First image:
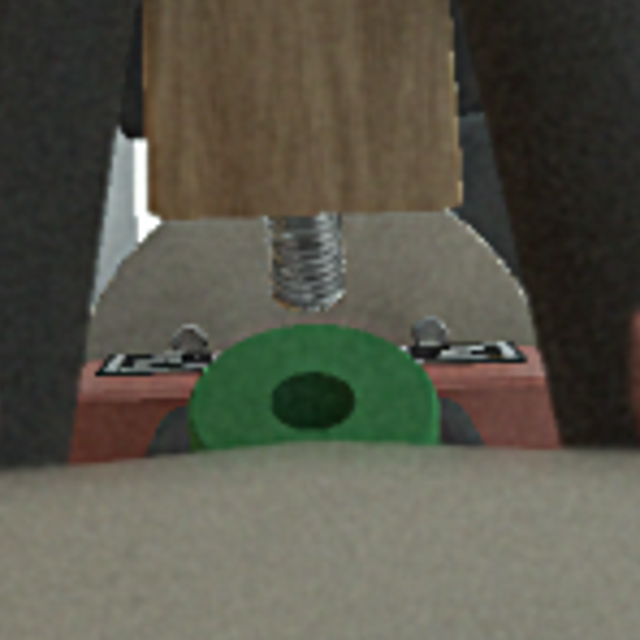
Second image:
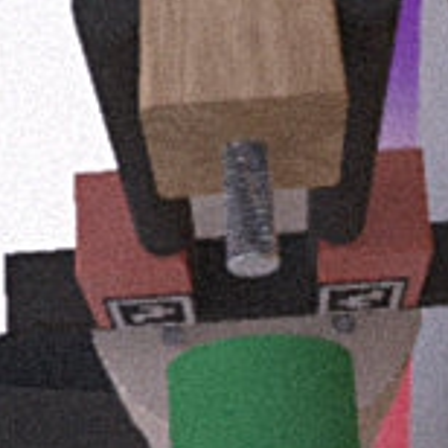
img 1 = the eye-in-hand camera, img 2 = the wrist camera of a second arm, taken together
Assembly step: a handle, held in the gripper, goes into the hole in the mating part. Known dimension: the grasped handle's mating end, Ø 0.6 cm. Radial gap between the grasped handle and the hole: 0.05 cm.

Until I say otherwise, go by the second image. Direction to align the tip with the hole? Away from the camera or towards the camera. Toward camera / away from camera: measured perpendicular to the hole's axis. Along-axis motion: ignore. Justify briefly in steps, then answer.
The second image: tip at (253, 266), hole at (259, 362)
The first image: tip at (307, 290), hole at (312, 401)
Let g be the gap along the axis, d the offset away from the second image's camera, and s the offset to the right in the second image
s ≈ 0.1 mm
In the second image it looks 10.9 mm out along the axis: 0.96 g - 0.3 d = 10.9
In the first image it looks 8.1 mm out along the axis: 0.77 g - 0.64 d = 8.1
Solving: g = 11.9 mm, d = 1.6 mm
Answer: towards
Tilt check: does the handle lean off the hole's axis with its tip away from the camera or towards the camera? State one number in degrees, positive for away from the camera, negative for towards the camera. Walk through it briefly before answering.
Tip at (253, 266)
30 mm back along its center line: (238, 30)
If it were straight, that would be at (238, 29)
The difference has a component of 0.7 px away from the camera
At about 4.81 px/mm, that's 0.7 / 4.81 = 0.1 mm
Its rear end leans asin(0.1 / 30) = 0° that way
Answer: 0
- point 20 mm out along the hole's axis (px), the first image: (303, 190)
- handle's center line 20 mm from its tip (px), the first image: (298, 66)
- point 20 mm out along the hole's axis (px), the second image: (248, 194)
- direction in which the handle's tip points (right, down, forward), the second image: [0.06, 0.97, -0.22]
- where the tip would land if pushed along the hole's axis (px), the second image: (260, 367)
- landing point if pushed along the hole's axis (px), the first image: (312, 414)
